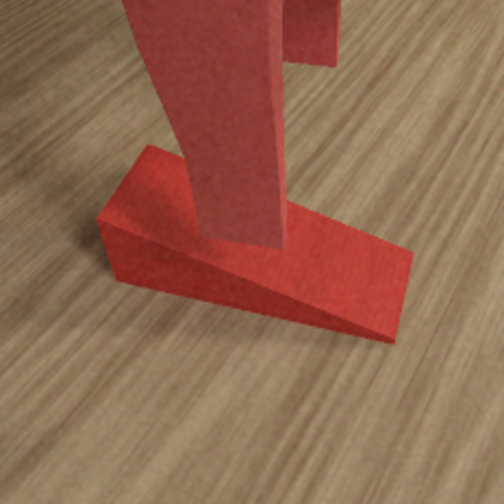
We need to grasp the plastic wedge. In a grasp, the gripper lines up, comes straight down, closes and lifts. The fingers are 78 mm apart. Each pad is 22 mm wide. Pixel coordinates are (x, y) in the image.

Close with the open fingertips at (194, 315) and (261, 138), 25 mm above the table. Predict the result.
The fingers miss it, and close on air.
